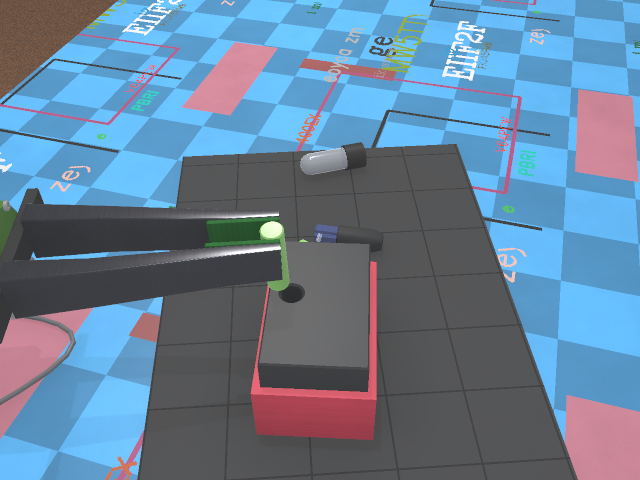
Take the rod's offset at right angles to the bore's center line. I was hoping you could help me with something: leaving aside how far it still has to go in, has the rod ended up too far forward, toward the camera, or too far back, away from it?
back
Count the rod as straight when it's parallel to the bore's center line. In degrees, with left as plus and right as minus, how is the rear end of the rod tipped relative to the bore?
+2°
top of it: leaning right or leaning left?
left
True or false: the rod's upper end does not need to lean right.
false
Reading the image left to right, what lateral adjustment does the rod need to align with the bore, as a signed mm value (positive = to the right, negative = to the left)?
+6 mm
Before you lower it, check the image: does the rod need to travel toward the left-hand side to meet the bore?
No
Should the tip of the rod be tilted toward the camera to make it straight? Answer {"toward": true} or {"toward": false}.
{"toward": true}
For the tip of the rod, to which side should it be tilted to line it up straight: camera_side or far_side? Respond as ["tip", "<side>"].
["tip", "camera_side"]
